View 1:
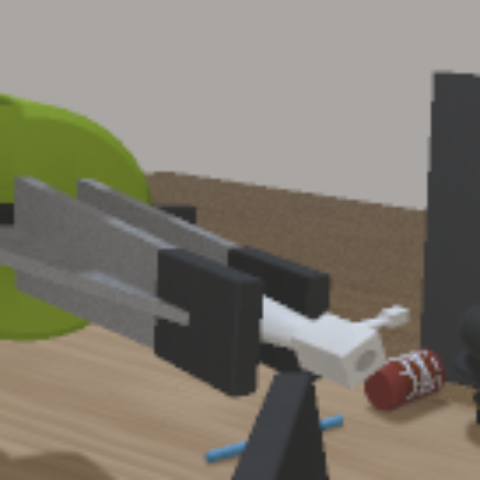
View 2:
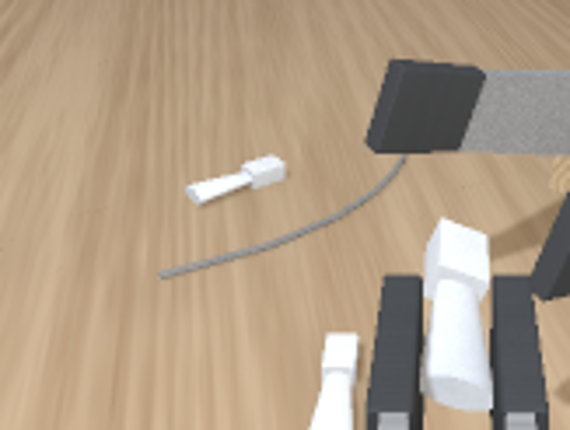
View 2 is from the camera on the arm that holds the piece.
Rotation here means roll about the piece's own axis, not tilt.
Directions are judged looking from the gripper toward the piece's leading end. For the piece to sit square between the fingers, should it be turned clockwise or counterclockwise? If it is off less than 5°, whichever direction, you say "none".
Counterclockwise

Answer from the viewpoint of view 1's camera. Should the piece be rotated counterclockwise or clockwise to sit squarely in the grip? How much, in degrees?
Clockwise, 25°

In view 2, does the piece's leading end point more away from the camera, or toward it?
Away

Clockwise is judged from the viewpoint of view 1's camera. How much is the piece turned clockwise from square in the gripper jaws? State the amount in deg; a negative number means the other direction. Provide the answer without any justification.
-25

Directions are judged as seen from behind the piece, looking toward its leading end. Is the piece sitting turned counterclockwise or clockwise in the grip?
Clockwise
